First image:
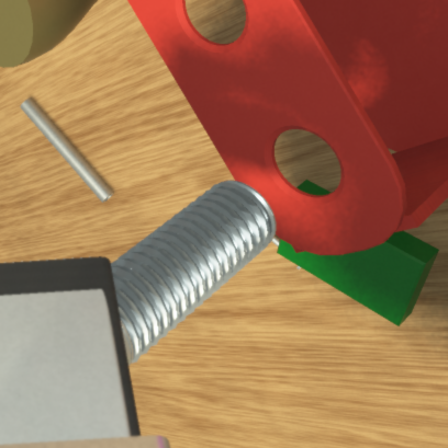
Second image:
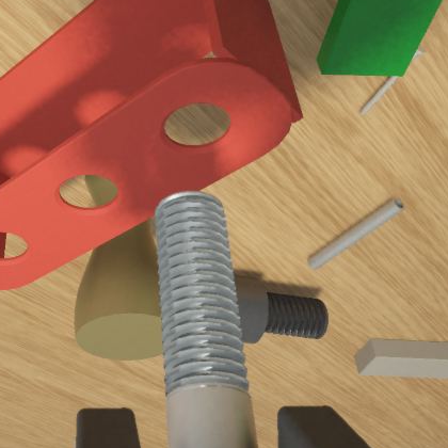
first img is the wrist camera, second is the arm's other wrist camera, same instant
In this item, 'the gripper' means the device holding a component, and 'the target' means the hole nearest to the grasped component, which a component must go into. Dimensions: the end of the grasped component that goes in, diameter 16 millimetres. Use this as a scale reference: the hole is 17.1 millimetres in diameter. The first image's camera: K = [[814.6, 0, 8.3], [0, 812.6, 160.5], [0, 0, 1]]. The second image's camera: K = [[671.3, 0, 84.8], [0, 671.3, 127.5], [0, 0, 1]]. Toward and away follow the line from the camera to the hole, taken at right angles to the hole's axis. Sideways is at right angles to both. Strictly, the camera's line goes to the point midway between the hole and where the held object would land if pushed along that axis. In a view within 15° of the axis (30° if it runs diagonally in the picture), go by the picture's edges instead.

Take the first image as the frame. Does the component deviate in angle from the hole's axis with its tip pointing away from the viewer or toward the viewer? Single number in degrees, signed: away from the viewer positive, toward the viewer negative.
2

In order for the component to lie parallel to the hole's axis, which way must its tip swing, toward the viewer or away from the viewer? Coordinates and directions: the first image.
toward

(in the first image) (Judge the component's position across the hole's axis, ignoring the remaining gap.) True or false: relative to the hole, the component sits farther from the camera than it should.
False

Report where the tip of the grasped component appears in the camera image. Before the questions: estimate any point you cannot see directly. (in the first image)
(243, 213)

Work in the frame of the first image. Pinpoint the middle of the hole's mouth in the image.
(302, 165)

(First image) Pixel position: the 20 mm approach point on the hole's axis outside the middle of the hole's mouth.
(249, 208)

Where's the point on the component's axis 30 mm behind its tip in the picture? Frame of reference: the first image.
(147, 291)

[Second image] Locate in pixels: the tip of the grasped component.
(189, 210)

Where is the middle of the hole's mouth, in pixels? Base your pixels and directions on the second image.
(197, 129)

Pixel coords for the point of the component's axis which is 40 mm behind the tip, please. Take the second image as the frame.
(206, 383)

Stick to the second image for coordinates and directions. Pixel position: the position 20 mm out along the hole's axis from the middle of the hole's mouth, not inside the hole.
(207, 191)

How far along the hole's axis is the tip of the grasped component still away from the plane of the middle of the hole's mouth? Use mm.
27.6 mm

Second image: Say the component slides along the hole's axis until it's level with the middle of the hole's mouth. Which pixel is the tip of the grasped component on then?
(178, 121)

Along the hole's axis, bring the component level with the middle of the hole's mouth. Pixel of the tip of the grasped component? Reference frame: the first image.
(319, 152)
